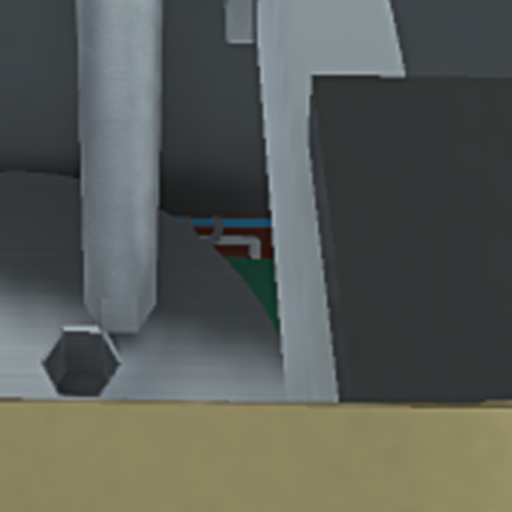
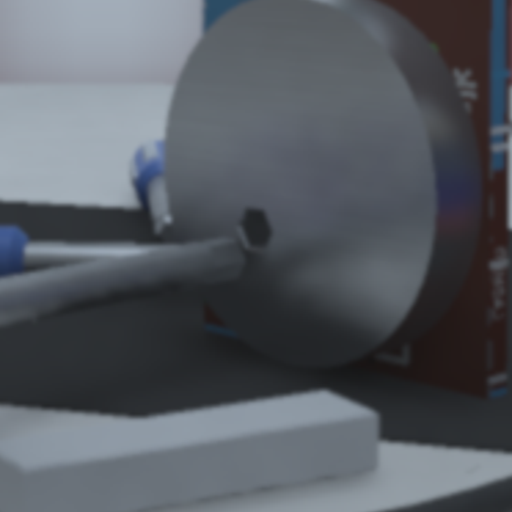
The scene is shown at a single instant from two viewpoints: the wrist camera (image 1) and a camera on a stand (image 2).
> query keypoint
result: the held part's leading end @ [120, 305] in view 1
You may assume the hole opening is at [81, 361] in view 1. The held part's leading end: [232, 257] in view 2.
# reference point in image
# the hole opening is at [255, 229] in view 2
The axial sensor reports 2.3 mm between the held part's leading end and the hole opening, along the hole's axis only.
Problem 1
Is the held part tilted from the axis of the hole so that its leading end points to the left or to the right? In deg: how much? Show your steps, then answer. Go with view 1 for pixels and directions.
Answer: Leading end at [120, 305]
50 mm back along its center line: [120, 87]
If it were straight, that would be at [120, 87]
The difference has a component of 0.0 px to the right
At about 8.42 px/mm, that's 0.0 / 8.42 = 0.0 mm
Its tail end leans asin(0.0 / 50) = 0° that way
Final answer: 0 deg

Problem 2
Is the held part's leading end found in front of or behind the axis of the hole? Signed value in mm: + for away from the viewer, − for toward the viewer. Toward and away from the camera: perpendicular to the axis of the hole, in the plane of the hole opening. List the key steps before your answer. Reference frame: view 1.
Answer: View 1: leading end at [120, 305], hole at [81, 361]
View 2: leading end at [232, 257], hole at [255, 229]
Let g be the gap along the axis, d the offset away from view 1's camera, and s the offset to the right in view 1
s ≈ 5.4 mm
In view 1 it looks 6.8 mm out along the axis: 0.46 g + 0.89 d - 0.02 s = 6.8
In view 2 it looks 6.3 mm out along the axis: 0.72 g + 0.14 d + 0.68 s = 6.3
Solving: g = 2.4 mm, d = 6.5 mm
Final answer: 6.5
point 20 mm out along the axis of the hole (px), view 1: [78, 283]
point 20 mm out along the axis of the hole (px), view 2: [190, 241]
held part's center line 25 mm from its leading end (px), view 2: [150, 273]
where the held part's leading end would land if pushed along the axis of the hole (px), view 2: [239, 256]
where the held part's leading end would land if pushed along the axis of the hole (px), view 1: [120, 313]
